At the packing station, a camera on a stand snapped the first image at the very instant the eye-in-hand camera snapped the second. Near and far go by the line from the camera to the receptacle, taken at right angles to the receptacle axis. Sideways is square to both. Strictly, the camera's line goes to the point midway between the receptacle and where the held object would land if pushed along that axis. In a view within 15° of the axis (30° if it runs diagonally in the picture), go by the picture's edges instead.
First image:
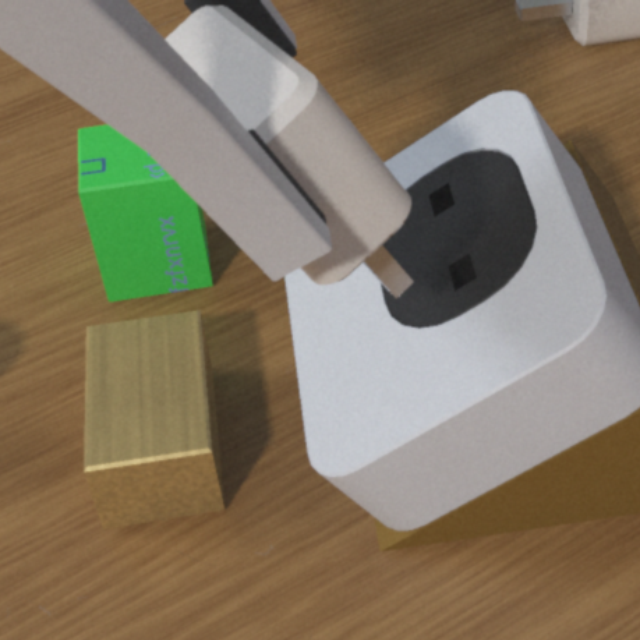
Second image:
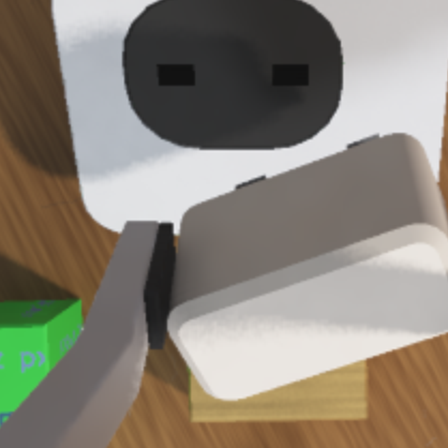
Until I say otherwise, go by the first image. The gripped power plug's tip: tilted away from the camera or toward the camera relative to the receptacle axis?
away

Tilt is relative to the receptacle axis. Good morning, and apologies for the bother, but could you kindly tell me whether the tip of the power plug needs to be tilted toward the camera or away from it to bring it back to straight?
Toward

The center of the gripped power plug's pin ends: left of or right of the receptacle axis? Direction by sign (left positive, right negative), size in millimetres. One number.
13.7

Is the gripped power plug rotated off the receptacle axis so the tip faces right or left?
left

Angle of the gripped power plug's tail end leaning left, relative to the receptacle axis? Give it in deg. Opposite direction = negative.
-3

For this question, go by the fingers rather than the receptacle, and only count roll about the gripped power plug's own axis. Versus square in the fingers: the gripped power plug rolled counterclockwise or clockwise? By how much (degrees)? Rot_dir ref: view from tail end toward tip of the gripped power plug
22 degrees counterclockwise

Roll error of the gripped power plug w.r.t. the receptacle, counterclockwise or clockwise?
counterclockwise

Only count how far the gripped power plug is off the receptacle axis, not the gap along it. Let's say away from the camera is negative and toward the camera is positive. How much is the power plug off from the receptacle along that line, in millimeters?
+10.8 mm

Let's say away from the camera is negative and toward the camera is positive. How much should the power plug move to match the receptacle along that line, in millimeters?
-10.8 mm
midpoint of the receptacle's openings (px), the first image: (451, 234)
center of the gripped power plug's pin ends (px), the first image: (368, 255)
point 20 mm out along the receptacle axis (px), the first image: (393, 169)
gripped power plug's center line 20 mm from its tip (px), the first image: (306, 184)
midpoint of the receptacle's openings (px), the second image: (233, 75)
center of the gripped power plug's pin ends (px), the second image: (309, 167)
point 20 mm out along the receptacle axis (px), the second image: (226, 128)
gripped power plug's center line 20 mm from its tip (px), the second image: (313, 226)
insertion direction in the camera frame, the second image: [0.00, -0.59, 0.80]
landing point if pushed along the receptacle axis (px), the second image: (309, 118)
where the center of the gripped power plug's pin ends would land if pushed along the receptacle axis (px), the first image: (422, 310)

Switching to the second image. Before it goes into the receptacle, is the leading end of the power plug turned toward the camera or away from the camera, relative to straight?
away

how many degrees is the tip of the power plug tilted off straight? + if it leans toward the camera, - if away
-3°
